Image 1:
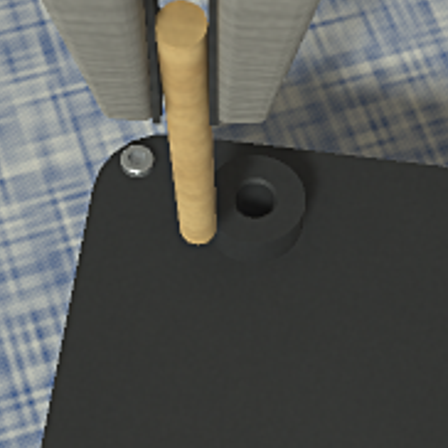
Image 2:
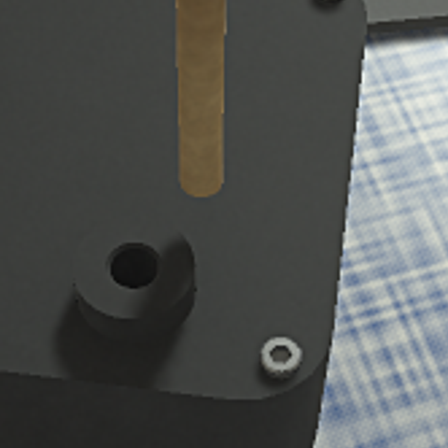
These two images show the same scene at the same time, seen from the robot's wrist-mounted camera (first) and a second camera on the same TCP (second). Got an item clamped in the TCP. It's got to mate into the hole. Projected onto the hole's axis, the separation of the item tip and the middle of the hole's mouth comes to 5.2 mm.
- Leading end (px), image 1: (198, 227)
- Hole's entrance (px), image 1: (254, 198)
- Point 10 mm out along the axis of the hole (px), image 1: (257, 152)
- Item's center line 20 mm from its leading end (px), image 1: (191, 149)
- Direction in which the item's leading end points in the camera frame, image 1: [-0.01, 0.18, 0.98]
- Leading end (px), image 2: (201, 181)
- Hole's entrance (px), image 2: (133, 265)
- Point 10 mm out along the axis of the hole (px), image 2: (127, 212)
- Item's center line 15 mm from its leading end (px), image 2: (200, 73)
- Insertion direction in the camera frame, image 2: [-0.03, 0.49, 0.87]
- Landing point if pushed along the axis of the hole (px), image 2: (201, 209)
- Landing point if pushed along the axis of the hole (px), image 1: (199, 248)
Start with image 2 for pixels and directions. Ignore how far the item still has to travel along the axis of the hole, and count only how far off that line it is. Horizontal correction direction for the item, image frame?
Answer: left
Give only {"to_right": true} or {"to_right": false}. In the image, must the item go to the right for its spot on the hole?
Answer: {"to_right": false}
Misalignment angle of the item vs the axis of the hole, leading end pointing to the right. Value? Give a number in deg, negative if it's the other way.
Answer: -1
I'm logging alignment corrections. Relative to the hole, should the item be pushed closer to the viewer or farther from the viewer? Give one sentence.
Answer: It should be pushed closer to the viewer.
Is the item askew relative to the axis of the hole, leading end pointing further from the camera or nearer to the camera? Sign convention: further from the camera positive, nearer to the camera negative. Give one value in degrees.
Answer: -8
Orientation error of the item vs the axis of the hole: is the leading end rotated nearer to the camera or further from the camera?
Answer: Nearer
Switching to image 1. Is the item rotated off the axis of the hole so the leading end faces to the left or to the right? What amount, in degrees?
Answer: 1 degree right
